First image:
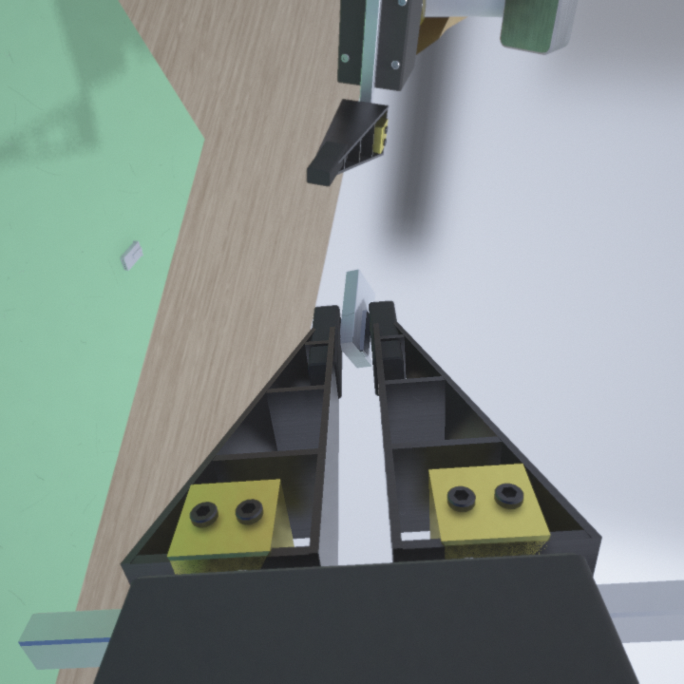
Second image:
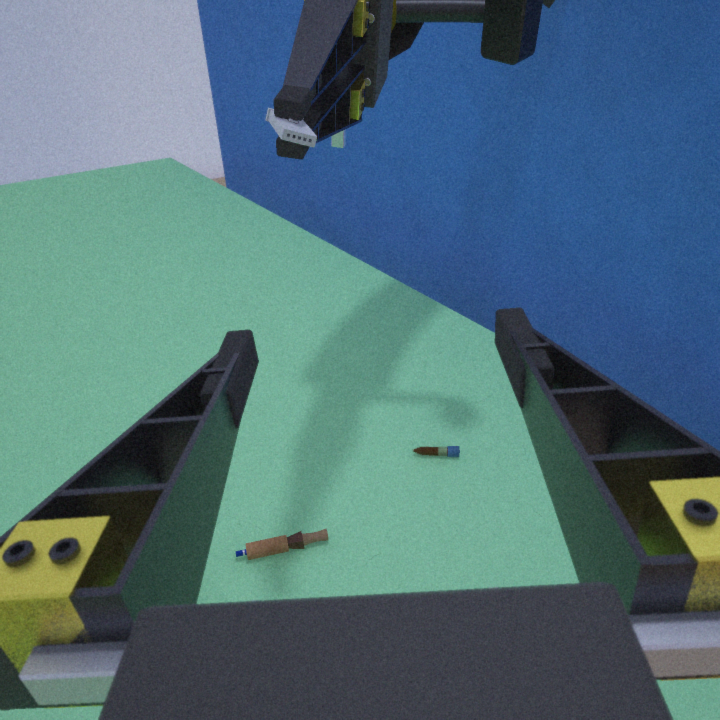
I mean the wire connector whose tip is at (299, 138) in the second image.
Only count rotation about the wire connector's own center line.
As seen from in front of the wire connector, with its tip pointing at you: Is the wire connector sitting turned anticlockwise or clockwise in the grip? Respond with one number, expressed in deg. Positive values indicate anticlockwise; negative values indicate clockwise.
-19

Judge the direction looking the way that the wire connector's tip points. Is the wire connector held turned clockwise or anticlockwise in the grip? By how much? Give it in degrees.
19° anticlockwise

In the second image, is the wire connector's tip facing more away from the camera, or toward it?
Toward
